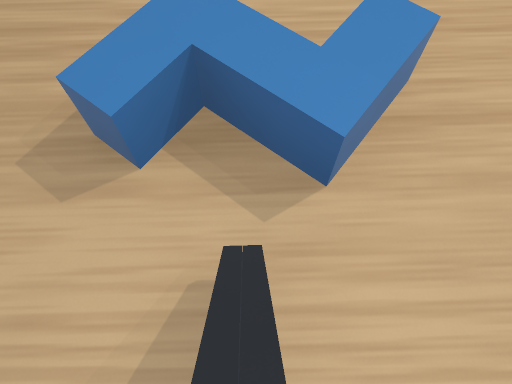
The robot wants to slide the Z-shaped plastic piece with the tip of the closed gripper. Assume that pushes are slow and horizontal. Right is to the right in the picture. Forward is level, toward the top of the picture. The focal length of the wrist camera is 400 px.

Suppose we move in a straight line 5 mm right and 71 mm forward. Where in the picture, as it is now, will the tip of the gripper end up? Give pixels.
(259, 82)

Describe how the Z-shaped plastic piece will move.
It slides, and turns counterclockwise by about 20° (seen from above).
